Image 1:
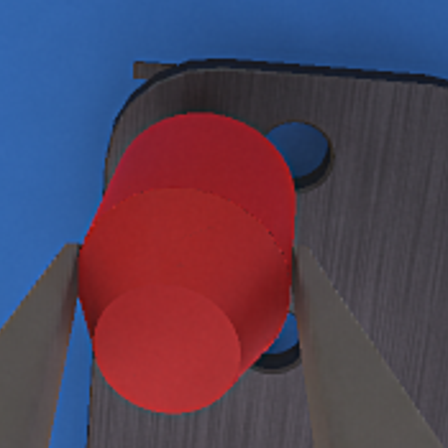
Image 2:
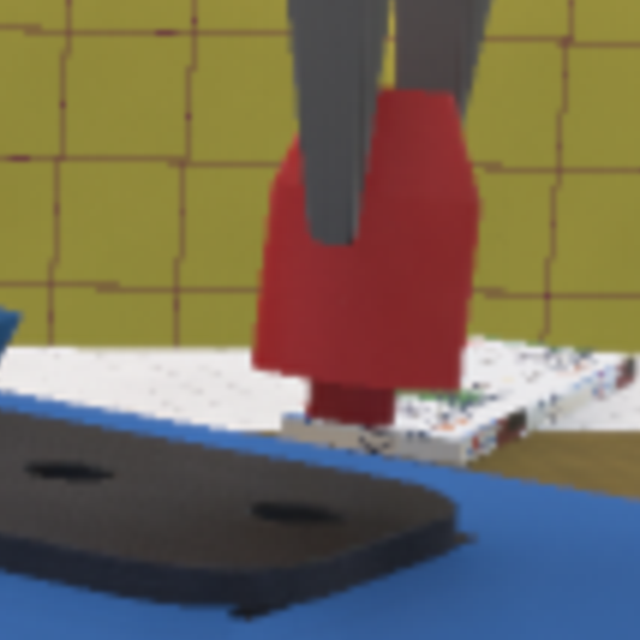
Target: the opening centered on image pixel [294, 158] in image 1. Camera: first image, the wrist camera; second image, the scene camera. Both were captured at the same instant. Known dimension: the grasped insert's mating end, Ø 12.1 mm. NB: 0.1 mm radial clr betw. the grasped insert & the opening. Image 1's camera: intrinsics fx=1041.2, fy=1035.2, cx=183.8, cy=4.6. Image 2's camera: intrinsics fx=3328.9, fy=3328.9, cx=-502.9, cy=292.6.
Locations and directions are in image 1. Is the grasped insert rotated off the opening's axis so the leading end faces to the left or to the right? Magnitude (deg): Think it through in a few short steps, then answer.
Leading end at (207, 181)
30 mm back along its center line: (183, 279)
If it were straight, that would be at (208, 280)
The difference has a component of 24.9 px to the left
At about 7.62 px/mm, that's 24.9 / 7.62 = 3.3 mm
Its back end leans asin(3.3 / 30) = 6° that way, so its leading end points to the right
Answer: Right, 6 degrees
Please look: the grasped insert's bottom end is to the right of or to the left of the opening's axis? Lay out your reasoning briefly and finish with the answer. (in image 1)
Leading end at (207, 181), opening at (294, 158)
Gap along the axis ≈ 10.6 mm
Pushed straight in, it lands at (207, 154)
Its miss has a component of 86.2 px to the left
Scale that way ≈ 5.95 px/mm
Offset = 86.2 / 5.95 = 14.5 mm
Answer: Left
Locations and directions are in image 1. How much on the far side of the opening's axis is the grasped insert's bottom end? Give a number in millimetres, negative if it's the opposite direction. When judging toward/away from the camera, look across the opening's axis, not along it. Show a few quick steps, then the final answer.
Image 1: leading end at (207, 181), opening at (294, 158)
Image 2: leading end at (349, 421), opening at (297, 513)
Let g be the gap along the axis, d the offset away from image 1's camera, and s the offset to the right in image 1
s ≈ -14.5 mm
In image 1 it looks 1.0 mm out along the axis: 0.41 g + 0.91 d + 0.09 s = 1.0
In image 2 it looks 13.2 mm out along the axis: 0.98 g + 0.06 d - 0.2 s = 13.2
Solving: g = 10.6 mm, d = -2.3 mm
Answer: -2.3
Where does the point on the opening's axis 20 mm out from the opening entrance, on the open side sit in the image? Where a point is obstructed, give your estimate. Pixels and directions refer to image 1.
(305, 212)
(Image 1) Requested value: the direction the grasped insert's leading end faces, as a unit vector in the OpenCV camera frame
[0.13, -0.27, 0.96]
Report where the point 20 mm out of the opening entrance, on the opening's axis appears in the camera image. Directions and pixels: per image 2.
(308, 367)
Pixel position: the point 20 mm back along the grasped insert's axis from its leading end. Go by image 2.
(366, 276)
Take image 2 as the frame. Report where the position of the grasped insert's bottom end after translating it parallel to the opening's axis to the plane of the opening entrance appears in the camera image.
(344, 496)
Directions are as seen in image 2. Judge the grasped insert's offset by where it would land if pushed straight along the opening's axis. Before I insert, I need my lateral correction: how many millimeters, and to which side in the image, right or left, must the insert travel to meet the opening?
6.0 mm, left
